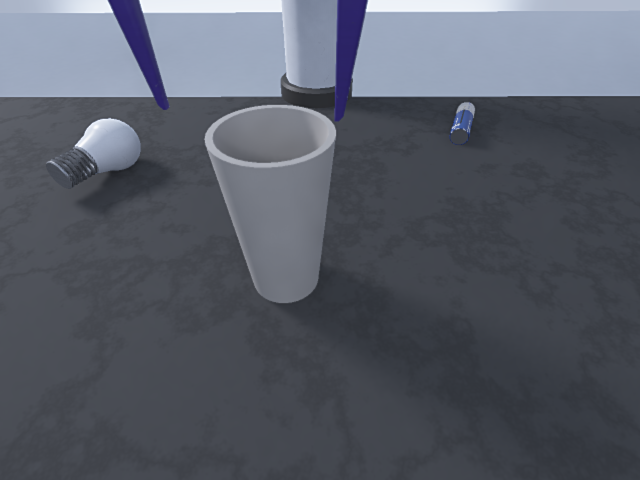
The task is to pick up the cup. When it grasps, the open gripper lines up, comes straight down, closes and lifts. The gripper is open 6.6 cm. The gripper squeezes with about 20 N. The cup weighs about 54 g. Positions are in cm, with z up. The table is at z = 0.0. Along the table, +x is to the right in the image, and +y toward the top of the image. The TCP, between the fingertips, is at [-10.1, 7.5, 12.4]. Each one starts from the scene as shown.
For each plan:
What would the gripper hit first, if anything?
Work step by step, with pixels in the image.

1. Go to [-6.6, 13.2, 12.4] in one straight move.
Path of the gripper's tip: [249, 113] to [334, 62]
Height above the table: 12.4 cm to 12.4 cm
Nothing is in the way.
Answer: Nothing

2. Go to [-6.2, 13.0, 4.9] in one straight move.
Path of the gripper's tip: [249, 113] to [338, 189]
Height above the table: 12.4 cm to 4.9 cm
After 2.8 cm, a finger hits the cup at [213, 135].
Answer: The cup

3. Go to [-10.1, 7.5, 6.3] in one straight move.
Path of the gripper's tip: [249, 113] to [266, 231]
Height above the table: 12.4 cm to 6.3 cm
Nothing is in the way.
Answer: Nothing
